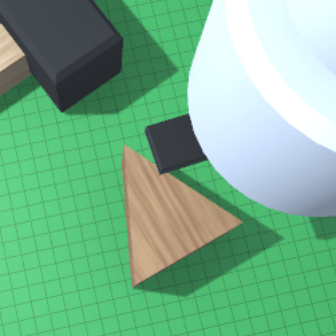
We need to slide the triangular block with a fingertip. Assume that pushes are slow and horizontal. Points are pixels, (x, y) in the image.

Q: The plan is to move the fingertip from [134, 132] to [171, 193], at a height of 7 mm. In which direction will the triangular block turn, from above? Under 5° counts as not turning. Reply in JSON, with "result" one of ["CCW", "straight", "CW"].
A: {"result": "straight"}
